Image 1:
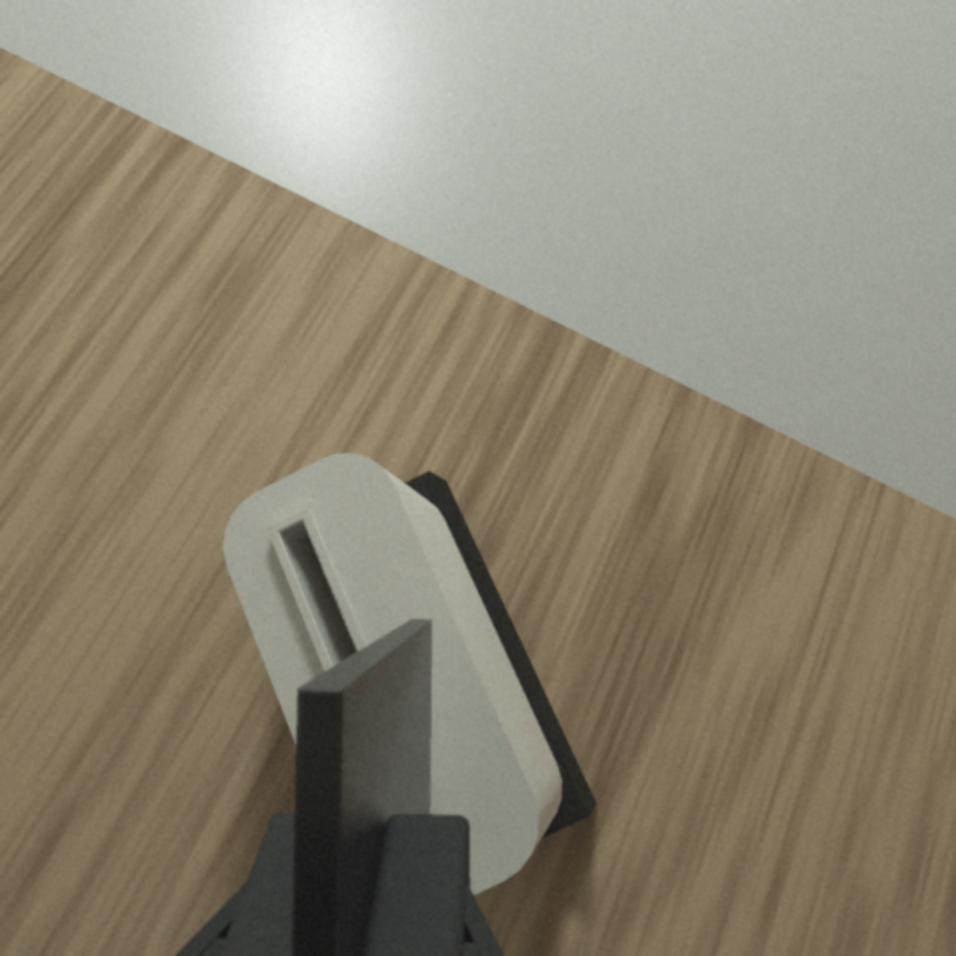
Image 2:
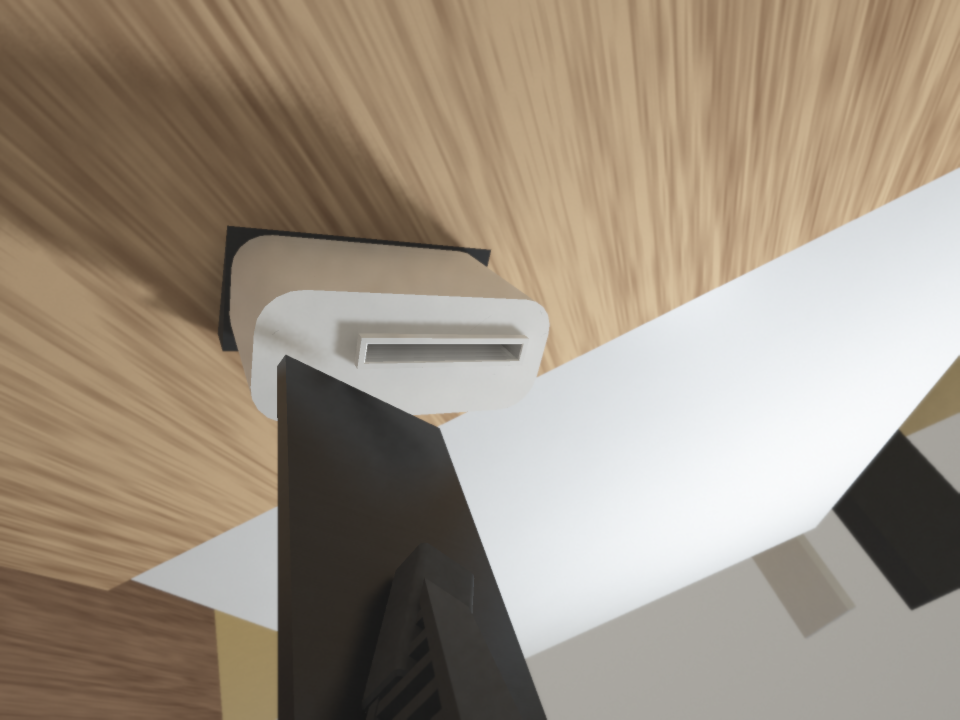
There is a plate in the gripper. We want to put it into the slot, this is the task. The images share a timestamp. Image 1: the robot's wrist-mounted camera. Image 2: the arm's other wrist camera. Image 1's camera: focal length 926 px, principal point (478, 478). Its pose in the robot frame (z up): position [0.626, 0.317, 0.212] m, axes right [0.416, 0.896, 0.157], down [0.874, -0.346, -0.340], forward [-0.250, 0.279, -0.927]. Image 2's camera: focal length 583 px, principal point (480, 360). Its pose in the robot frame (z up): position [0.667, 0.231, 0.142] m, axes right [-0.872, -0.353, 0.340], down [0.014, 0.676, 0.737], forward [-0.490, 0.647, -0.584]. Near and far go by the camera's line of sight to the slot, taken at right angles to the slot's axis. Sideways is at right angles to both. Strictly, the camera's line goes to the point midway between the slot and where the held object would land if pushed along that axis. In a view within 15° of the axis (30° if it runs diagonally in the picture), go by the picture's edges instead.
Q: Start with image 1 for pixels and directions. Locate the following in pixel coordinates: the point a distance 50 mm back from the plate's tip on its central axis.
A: (377, 853)
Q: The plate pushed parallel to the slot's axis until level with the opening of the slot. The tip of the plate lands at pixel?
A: (432, 750)
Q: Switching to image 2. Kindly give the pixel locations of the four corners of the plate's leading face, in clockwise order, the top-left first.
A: (285, 353), (439, 427), (431, 437), (277, 365)
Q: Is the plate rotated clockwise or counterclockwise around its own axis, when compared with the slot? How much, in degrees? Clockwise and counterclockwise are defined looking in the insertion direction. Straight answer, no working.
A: clockwise, 26°
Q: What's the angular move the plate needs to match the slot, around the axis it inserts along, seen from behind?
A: 26 degrees counterclockwise
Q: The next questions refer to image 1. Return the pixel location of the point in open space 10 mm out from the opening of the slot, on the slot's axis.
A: (317, 637)
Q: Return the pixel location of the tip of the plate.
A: (420, 755)
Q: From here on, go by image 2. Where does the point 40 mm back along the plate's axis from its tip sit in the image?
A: (392, 527)
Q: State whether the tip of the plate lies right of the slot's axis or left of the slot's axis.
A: left
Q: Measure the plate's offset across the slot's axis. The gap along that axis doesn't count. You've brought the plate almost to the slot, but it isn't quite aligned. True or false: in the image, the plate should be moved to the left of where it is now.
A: False
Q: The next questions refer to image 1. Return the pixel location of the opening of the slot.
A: (336, 639)
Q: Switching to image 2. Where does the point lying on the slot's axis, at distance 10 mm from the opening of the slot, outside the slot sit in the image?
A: (465, 370)
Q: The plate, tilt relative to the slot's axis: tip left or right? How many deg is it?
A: right, 10°
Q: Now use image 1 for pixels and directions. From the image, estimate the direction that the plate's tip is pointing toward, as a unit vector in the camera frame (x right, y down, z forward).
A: [0.03, 0.09, 1.00]
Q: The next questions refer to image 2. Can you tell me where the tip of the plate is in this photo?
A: (364, 399)
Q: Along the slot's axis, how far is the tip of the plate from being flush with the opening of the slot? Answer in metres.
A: 0.0081 m
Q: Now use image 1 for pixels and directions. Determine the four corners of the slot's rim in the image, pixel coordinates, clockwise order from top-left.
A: (278, 532), (302, 520), (399, 753), (373, 766)
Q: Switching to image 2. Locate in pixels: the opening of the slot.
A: (449, 352)
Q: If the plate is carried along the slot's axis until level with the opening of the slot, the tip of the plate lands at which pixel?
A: (355, 382)
